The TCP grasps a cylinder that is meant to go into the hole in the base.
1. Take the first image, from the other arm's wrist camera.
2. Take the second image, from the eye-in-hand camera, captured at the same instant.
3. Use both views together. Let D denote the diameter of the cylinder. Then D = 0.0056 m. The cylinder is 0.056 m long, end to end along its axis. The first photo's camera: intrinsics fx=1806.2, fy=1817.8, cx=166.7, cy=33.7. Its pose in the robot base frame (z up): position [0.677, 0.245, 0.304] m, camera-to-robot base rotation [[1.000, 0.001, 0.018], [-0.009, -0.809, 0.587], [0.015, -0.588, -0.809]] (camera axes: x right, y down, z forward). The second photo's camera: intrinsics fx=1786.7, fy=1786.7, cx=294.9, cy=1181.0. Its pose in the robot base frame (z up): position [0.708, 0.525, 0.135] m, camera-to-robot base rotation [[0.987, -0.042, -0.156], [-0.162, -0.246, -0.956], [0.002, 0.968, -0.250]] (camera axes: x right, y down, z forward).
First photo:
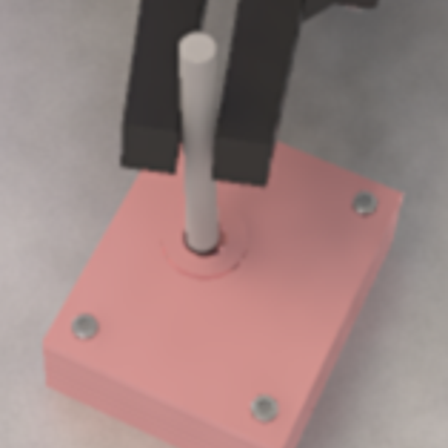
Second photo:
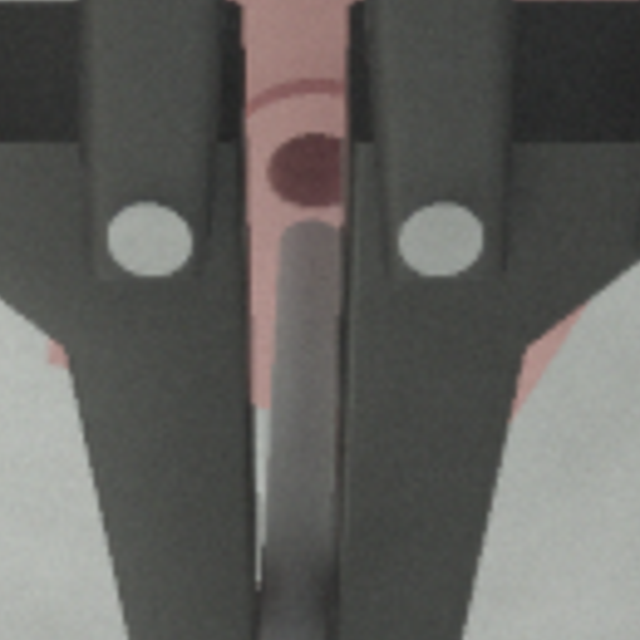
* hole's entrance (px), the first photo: x=204, y=237
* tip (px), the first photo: x=202, y=237
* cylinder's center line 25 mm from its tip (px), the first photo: x=200, y=159
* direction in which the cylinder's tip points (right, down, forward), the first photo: [0.03, 0.60, 0.80]
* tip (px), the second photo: x=312, y=245
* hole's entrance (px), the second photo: x=315, y=173
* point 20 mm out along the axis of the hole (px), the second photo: x=316, y=384
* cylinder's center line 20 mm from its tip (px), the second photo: x=302, y=454
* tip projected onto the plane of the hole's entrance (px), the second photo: x=312, y=199
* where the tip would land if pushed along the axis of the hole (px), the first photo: x=201, y=250
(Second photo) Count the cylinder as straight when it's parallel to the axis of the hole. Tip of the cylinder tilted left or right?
Right
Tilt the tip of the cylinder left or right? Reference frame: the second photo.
Left
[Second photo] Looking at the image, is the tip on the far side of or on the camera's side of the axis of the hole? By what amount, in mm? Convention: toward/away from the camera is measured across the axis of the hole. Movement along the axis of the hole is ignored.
2.7 mm to the far side
